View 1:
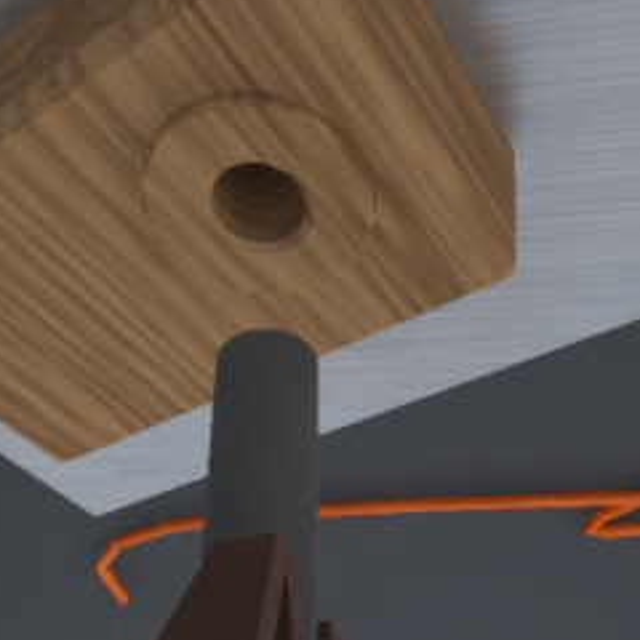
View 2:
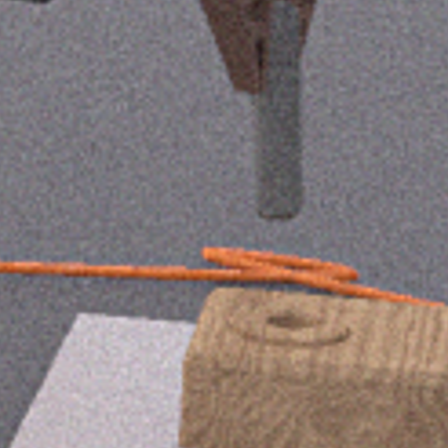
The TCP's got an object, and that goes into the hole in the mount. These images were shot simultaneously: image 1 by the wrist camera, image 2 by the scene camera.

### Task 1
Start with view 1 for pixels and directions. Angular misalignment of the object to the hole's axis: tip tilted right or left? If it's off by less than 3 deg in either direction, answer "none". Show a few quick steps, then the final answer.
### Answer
Tip at (268, 353)
10 mm back along its center line: (264, 444)
If it were straight, that would be at (254, 445)
The difference has a component of 9.7 px right
At about 12.24 px/mm, that's 9.7 / 12.24 = 0.8 mm
Its rear end leans asin(0.8 / 10) = 5° that way, so its tip points left
Final answer: left

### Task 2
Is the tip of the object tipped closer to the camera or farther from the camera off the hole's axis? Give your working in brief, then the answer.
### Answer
Tip at (268, 353)
10 mm back along its center line: (264, 444)
If it were straight, that would be at (254, 445)
The difference has a component of 2.9 px closer to the camera
At about 7.29 px/mm, that's 2.9 / 7.29 = 0.4 mm
Its rear end leans asin(0.4 / 10) = 2° that way, so its tip points farther from the camera
Final answer: farther

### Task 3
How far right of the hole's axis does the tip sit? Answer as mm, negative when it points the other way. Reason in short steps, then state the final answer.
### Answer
Tip at (268, 353), hole at (257, 209)
Gap along the axis ≈ 19.0 mm
Pushed straight in, it lands at (290, 203)
Its miss has a component of 31.8 px right
Scale that way ≈ 10.39 px/mm
Offset = 31.8 / 10.39 = 3.1 mm
Final answer: 3.1

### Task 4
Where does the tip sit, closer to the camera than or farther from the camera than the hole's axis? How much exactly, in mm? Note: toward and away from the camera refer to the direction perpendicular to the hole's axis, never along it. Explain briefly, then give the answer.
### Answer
View 1: tip at (268, 353), hole at (257, 209)
View 2: tip at (279, 217), hole at (290, 319)
Let g be the gap along the axis, d the offset away from view 1's camera, and s the offset to the right in view 1
s ≈ 3.1 mm
In view 1 it looks 11.2 mm out along the axis: 0.66 g + 0.76 d - 0.02 s = 11.2
In view 2 it looks 18.5 mm out along the axis: 0.95 g + 0.2 d + 0.23 s = 18.5
Solving: g = 19.1 mm, d = -1.8 mm
Final answer: closer, 1.8 mm
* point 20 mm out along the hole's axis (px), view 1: (230, 367)
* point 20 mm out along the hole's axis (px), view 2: (296, 215)
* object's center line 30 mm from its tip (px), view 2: (275, 56)
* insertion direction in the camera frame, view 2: [-0.05, 0.97, 0.25]
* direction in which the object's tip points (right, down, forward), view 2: [0.03, 0.98, 0.21]
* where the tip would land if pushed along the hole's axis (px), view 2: (273, 316)

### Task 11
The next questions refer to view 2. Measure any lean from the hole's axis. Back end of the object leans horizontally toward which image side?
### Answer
Left
